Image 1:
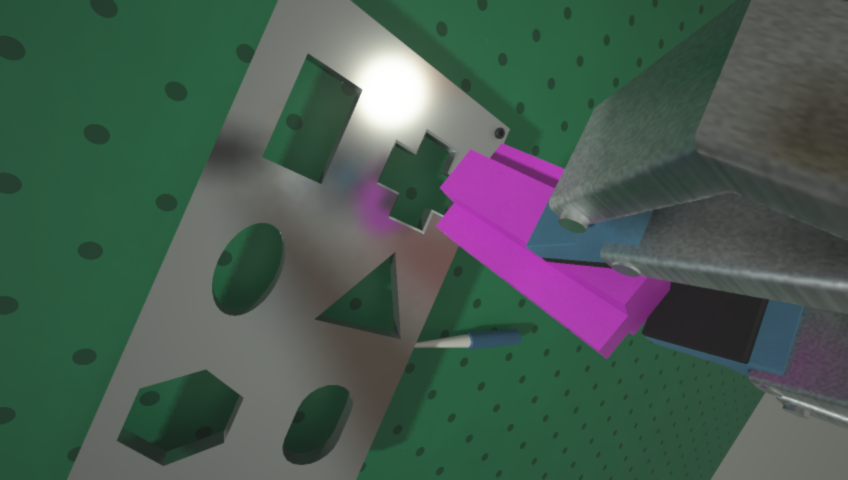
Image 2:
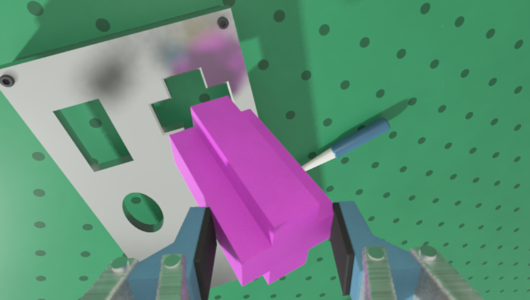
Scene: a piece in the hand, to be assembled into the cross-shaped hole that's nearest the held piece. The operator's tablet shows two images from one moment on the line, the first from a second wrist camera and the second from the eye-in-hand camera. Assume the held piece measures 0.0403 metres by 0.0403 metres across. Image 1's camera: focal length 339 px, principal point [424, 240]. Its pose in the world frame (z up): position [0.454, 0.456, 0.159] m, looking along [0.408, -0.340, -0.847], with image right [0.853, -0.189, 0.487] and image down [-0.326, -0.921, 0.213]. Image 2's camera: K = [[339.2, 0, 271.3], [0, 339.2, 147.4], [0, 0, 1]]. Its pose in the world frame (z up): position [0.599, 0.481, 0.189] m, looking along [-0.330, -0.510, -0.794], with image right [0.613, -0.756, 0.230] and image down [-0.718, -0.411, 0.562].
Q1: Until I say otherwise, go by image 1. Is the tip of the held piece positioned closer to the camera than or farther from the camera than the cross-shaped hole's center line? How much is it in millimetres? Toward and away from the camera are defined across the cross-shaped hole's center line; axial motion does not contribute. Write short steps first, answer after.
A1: Image 1: leading end at [477, 196], cross-shaped hole at [425, 183]
Image 2: leading end at [212, 135], cross-shaped hole at [194, 109]
Let g be the gap along the axis, d the offset away from image 1's camera, and s the offset downward in image 1
s ≈ 1.9 mm
In image 1 it looks 21.5 mm out along the axis: 0.5 g + 0.87 d - 0.01 s = 21.5
In image 2 it looks 12.8 mm out along the axis: 0.47 g - 0.45 d + 0.76 s = 12.8
Solving: g = 30.9 mm, d = 7.0 mm
Final answer: farther, 7.0 mm
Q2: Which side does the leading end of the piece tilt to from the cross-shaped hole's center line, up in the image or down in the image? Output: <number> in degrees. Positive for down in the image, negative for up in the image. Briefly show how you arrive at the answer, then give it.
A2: Leading end at [477, 196]
50 mm back along its center line: [590, 262]
If it were straight, that would be at [590, 214]
The difference has a component of 49.1 px down in the image
At about 3.45 px/mm, that's 49.1 / 3.45 = 14.2 mm
Its rear end leans asin(14.2 / 50) = 16° that way, so its leading end points up in the image
Final answer: -16
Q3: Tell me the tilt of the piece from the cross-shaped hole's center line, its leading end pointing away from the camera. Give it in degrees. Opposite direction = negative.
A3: -12
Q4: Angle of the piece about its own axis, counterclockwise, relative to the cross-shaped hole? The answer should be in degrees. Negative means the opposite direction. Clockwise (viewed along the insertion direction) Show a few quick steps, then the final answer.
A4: Across its leading end, its midline runs from [446, 235] to [509, 156]
Matched to the cross-shaped hole, that would run from [451, 238] to [505, 151]
So it's rolled about 10° clockwise
Final answer: -10
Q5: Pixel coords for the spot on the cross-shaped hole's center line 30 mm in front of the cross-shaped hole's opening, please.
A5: [462, 188]
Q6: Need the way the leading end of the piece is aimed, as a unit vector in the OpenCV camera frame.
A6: [-0.58, -0.49, 0.65]
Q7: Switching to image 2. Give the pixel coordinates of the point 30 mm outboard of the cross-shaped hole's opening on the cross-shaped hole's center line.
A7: [198, 139]
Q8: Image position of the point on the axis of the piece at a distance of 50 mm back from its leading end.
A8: [266, 211]
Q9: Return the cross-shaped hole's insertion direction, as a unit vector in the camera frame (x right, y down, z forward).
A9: [-0.23, -0.56, 0.79]
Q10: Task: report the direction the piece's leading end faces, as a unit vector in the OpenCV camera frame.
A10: [-0.52, -0.61, 0.60]
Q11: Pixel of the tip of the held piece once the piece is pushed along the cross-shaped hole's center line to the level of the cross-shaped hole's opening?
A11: [207, 105]
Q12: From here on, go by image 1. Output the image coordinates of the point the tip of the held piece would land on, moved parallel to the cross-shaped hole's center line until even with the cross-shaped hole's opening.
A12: [437, 189]
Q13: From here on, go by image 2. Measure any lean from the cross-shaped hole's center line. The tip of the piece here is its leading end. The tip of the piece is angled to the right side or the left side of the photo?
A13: It is angled to the left side.
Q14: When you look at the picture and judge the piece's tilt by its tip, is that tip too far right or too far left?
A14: The tip is too far left.
